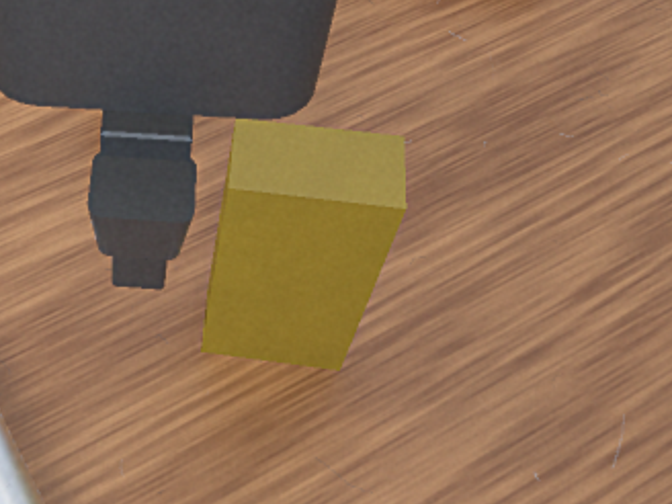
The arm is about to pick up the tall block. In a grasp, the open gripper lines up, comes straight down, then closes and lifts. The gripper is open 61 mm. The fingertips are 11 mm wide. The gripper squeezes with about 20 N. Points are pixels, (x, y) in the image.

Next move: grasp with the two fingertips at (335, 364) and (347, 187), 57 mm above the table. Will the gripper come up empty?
No.
